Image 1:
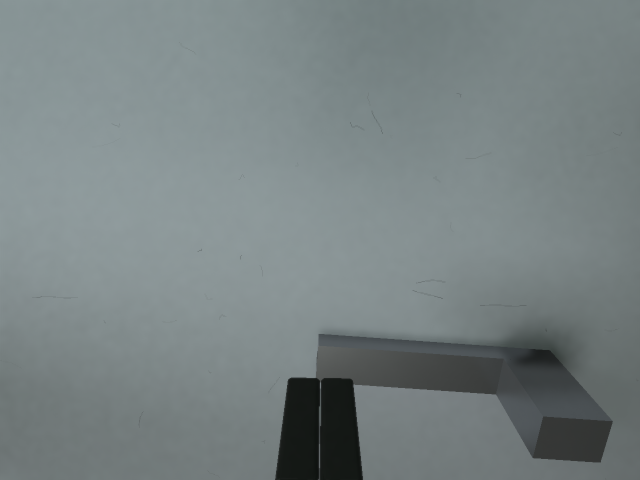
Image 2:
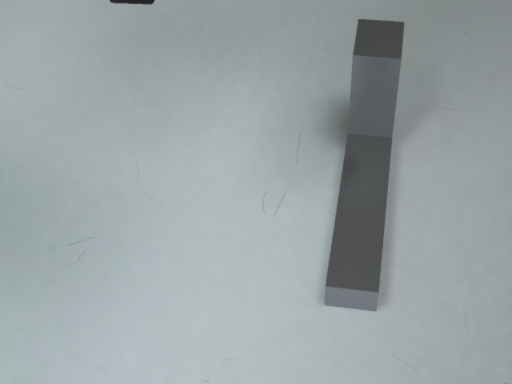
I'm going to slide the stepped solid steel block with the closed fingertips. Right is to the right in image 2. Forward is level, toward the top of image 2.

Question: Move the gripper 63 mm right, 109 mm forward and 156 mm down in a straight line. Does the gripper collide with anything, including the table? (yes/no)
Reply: no
